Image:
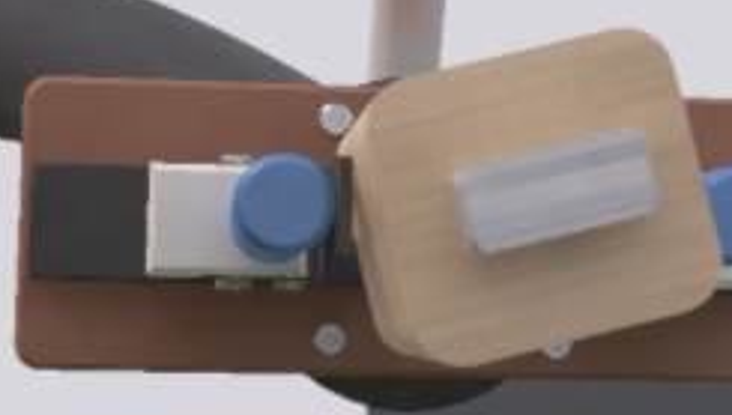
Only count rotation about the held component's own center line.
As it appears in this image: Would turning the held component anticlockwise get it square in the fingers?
no
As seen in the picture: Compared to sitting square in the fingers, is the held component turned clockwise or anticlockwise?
anticlockwise
